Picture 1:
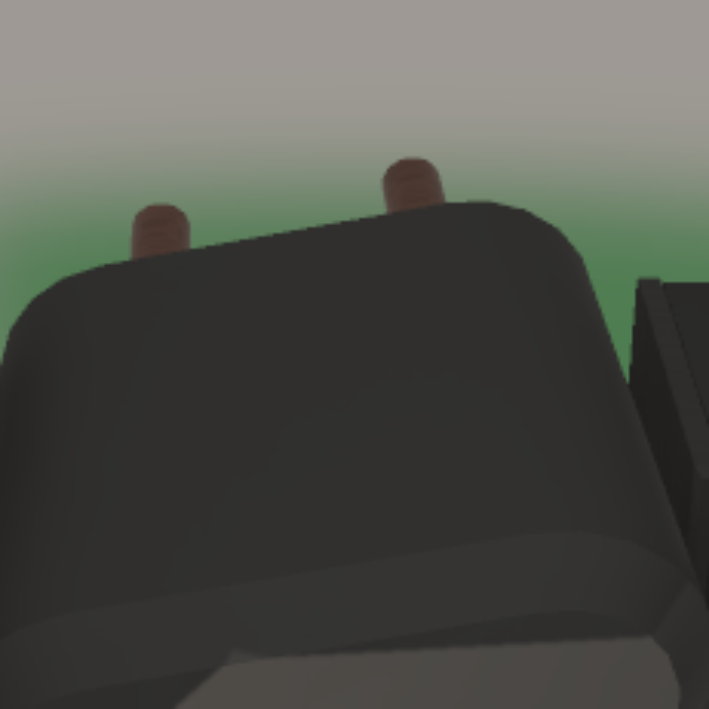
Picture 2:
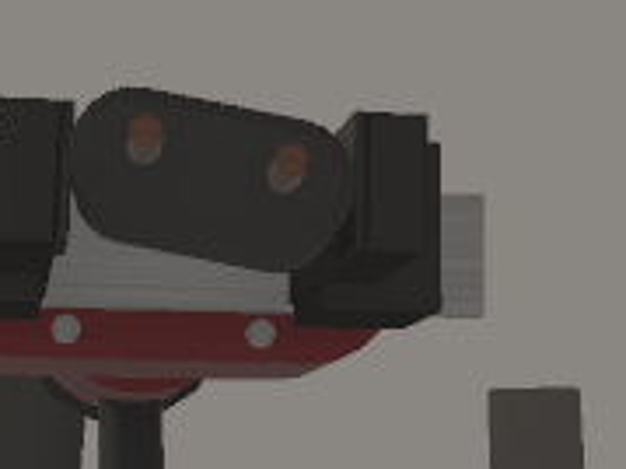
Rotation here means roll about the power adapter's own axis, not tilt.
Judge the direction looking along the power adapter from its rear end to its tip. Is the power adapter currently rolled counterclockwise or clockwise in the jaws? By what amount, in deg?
Counterclockwise, 10°
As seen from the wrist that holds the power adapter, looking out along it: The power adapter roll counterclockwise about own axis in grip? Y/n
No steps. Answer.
Yes
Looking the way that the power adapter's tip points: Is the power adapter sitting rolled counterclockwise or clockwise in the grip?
Counterclockwise
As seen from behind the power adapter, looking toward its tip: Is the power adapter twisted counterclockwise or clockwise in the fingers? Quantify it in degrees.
Counterclockwise, 10°
